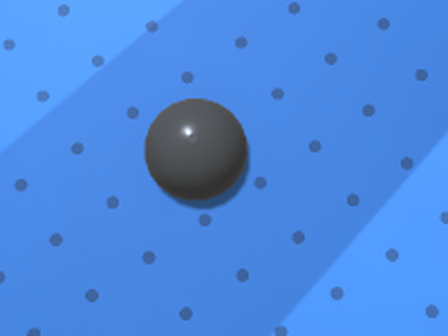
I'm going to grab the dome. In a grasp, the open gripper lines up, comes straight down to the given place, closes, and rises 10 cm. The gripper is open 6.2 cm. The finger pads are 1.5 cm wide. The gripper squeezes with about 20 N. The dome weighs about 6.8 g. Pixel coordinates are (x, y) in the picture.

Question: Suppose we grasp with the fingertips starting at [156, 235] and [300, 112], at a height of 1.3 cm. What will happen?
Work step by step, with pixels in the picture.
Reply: Way in: clear.
The fingers overlap it by 0.3 cm from their tips.
They meet a corner or a slope.
That's too steep for friction to hold.
Answer: It slips out as the fingers close.
